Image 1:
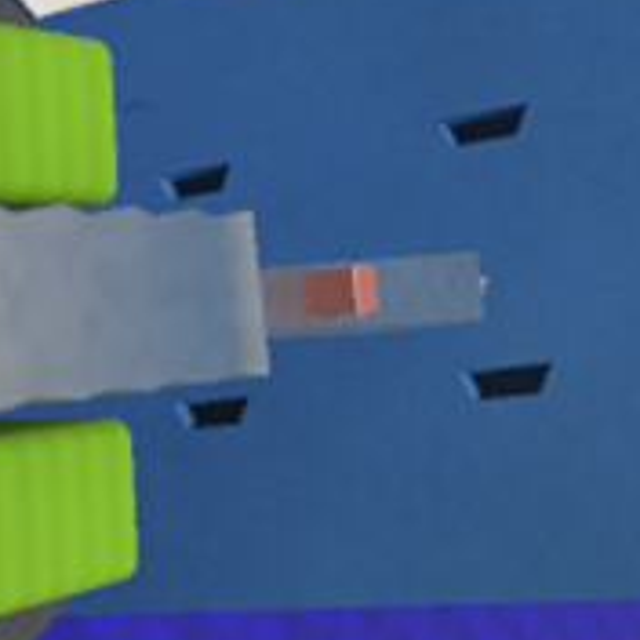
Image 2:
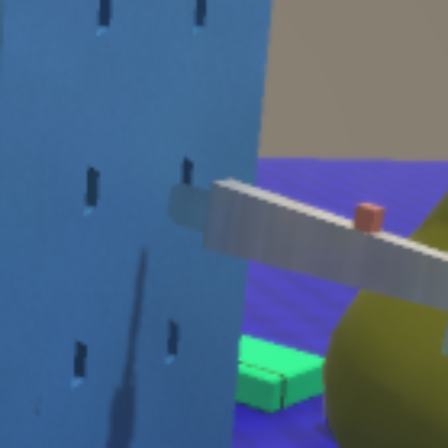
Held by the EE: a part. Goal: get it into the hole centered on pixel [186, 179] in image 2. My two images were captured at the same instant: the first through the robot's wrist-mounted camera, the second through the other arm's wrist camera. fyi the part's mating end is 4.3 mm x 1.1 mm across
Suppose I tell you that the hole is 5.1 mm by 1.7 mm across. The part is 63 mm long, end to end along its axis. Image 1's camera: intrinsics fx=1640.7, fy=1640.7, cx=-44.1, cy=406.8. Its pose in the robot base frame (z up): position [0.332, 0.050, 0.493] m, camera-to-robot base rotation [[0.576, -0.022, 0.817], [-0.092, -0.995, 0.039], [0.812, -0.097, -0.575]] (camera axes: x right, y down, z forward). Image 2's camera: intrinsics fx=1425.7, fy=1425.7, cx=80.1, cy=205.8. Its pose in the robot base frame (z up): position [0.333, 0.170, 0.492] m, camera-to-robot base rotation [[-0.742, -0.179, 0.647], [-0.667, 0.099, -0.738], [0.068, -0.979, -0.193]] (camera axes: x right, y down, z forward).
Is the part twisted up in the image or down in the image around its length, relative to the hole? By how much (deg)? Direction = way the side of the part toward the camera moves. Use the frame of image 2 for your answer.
up, 1°
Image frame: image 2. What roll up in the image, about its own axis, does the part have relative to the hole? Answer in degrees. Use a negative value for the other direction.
1
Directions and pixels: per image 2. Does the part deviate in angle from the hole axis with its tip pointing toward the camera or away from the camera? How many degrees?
toward, 7°
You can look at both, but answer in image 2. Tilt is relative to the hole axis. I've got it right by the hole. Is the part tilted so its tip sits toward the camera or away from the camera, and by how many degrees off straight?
Tip toward the camera, 7°
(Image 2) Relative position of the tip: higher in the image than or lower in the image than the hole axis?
lower
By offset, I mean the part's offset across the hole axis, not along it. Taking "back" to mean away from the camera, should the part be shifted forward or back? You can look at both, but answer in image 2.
back
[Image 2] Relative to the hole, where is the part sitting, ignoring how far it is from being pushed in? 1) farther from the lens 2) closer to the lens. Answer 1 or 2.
2
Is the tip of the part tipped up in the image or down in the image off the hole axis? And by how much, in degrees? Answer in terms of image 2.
up, 3°
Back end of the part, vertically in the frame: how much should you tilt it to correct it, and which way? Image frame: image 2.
3°, up
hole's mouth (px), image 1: (505,382)
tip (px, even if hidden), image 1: (459,291)
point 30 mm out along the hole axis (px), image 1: (272,350)
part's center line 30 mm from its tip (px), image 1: (165,308)
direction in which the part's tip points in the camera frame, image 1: [0.63, -0.08, 0.77]
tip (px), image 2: (171,199)
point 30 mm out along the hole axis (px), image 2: (437,235)
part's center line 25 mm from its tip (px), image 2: (391,265)
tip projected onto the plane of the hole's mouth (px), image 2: (154,195)
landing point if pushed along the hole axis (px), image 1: (473,295)
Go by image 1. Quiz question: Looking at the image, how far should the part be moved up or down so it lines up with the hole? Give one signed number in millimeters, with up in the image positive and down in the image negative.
-4 mm
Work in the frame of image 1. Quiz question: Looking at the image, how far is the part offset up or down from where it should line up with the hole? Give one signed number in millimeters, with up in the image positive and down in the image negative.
+4 mm
